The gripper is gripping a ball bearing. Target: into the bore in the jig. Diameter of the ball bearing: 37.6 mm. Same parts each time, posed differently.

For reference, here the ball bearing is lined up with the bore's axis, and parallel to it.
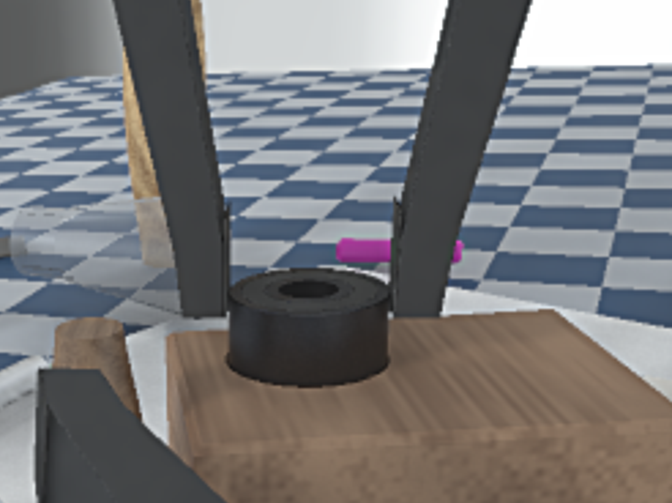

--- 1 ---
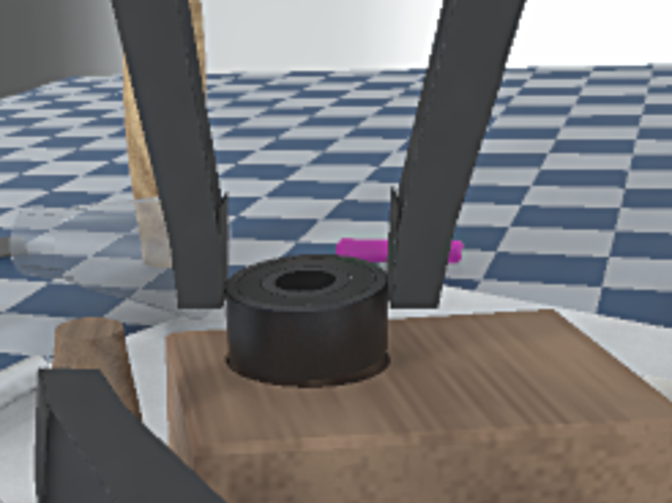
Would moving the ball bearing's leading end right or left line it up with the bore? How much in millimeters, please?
right, 0.1 mm

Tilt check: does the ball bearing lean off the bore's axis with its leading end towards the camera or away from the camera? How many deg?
away, 4 deg

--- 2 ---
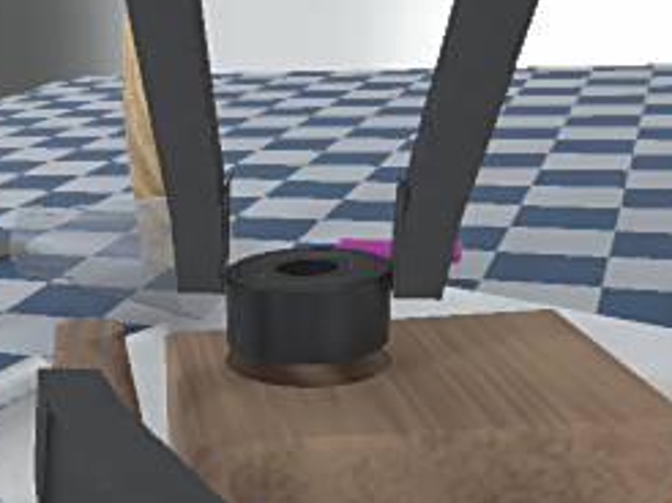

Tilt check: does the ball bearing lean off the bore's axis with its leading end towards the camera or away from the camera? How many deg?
0 deg

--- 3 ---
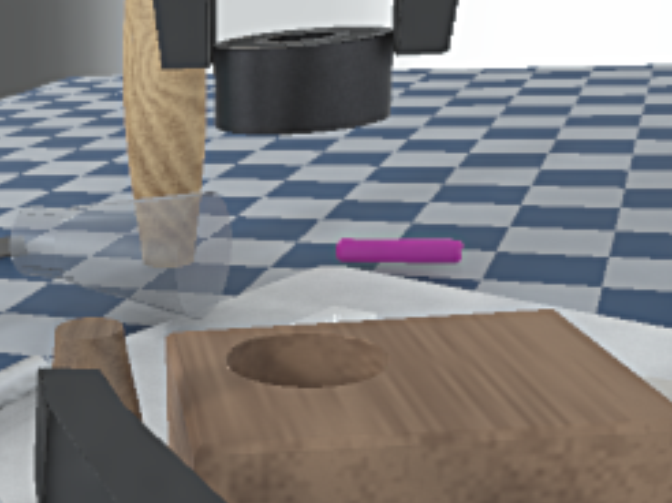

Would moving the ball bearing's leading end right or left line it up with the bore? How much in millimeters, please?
right, 2.7 mm

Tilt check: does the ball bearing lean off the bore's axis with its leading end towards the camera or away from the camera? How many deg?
0 deg

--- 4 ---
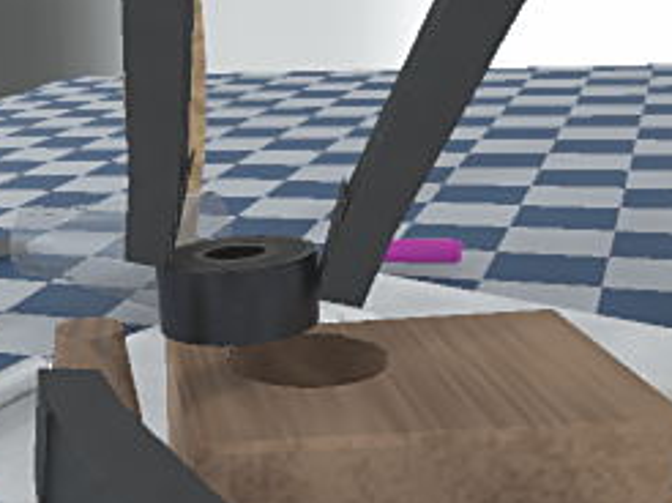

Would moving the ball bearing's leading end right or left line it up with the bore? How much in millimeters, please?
right, 16.2 mm

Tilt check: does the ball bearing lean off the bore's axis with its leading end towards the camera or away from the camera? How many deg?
towards, 3 deg

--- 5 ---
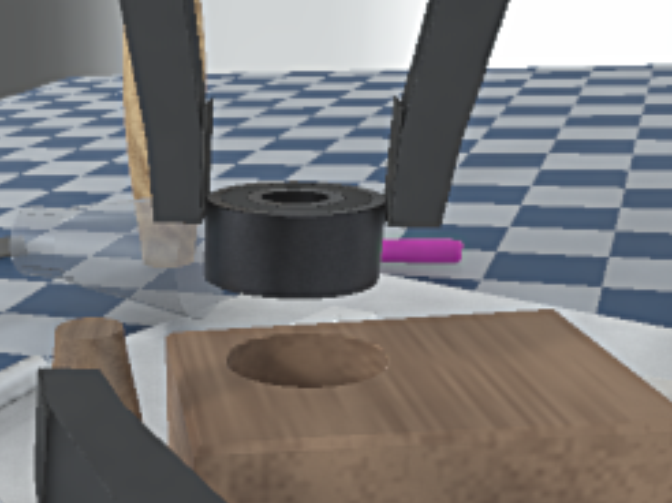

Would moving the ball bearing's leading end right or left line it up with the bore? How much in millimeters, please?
right, 4.2 mm

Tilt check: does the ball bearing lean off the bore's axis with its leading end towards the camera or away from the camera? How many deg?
towards, 2 deg
